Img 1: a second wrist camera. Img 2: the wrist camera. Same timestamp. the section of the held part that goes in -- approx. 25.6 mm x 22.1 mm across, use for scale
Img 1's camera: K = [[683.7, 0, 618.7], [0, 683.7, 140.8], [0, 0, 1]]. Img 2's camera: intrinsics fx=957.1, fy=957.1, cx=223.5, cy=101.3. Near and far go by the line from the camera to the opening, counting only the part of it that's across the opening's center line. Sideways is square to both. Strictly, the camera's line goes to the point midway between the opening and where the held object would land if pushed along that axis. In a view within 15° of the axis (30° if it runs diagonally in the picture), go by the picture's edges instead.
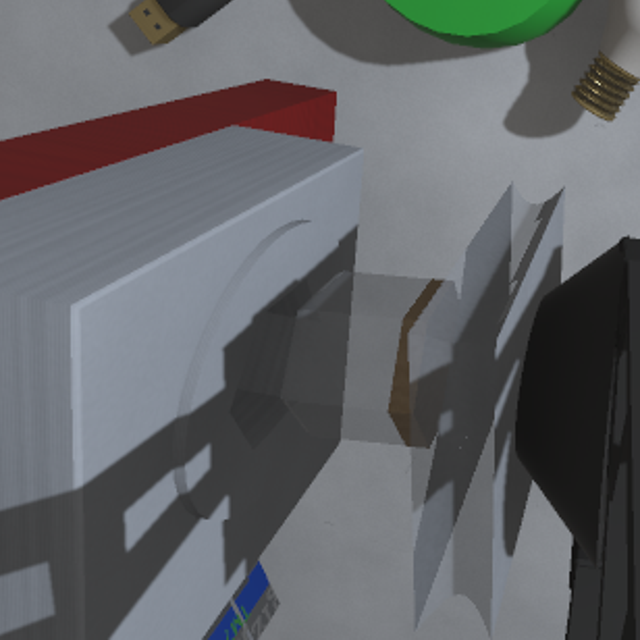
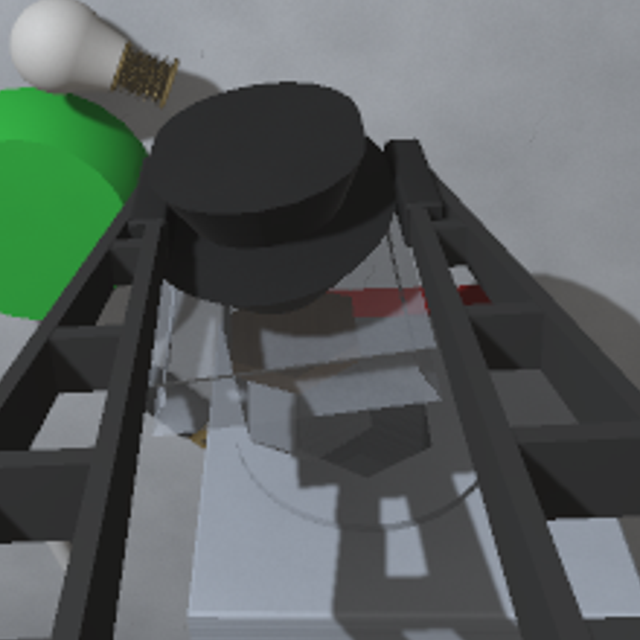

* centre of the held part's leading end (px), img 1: (321, 350)
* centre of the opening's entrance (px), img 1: (280, 361)
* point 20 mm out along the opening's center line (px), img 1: (390, 381)
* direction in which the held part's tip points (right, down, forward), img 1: [-1.00, -0.08, 0.05]
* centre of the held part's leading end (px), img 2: (308, 411)
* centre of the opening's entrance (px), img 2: (361, 419)
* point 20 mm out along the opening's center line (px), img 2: (359, 339)
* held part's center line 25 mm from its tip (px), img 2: (287, 304)
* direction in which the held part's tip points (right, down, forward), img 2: [0.19, 0.88, 0.43]
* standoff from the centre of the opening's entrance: 11.5 mm
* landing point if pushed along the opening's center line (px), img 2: (311, 456)
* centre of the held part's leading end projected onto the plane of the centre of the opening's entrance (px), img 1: (251, 337)

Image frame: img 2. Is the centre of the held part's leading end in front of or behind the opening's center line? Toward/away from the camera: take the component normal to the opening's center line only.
in front

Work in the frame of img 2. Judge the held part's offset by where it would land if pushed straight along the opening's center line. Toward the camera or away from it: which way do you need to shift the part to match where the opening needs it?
Away

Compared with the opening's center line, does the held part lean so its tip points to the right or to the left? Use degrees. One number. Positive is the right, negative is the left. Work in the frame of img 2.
6

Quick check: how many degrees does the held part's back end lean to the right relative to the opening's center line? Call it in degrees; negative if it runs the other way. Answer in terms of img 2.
-6

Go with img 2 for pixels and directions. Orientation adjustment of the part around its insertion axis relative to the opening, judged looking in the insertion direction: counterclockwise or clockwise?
clockwise

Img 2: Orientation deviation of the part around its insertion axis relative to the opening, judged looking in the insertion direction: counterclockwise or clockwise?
counterclockwise

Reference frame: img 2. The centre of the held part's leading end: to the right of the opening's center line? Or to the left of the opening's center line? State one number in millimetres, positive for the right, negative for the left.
-10.0

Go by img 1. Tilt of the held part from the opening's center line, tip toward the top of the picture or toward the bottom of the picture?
down

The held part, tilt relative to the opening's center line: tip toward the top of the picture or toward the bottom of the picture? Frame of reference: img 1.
down
